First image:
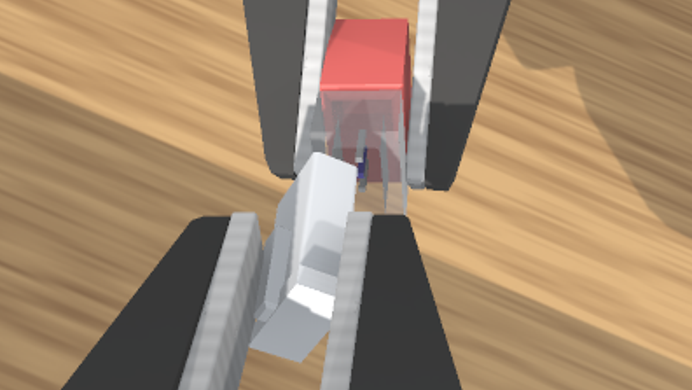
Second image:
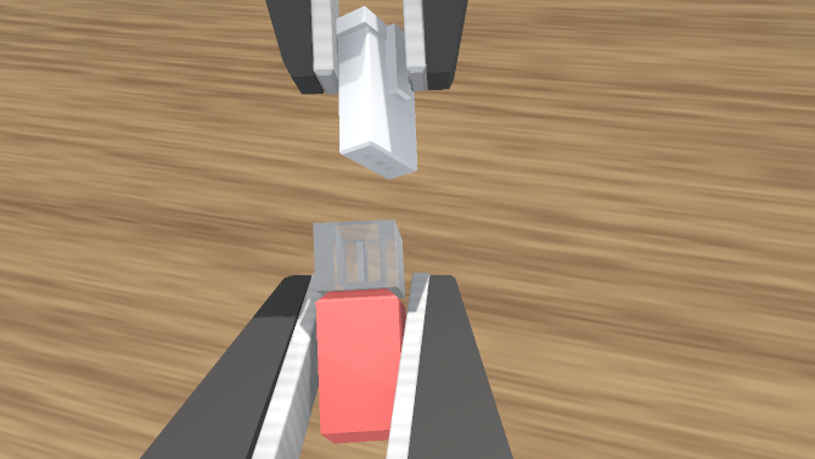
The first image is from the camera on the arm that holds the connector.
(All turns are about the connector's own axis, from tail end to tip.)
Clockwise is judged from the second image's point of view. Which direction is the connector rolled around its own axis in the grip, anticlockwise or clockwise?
anticlockwise

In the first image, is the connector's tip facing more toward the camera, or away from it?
away
